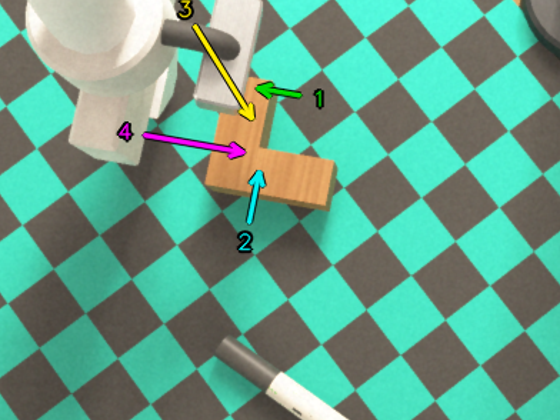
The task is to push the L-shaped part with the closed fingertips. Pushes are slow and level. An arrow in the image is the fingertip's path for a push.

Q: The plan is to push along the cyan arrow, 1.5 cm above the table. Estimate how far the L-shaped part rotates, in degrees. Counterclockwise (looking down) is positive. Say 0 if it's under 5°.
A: 0
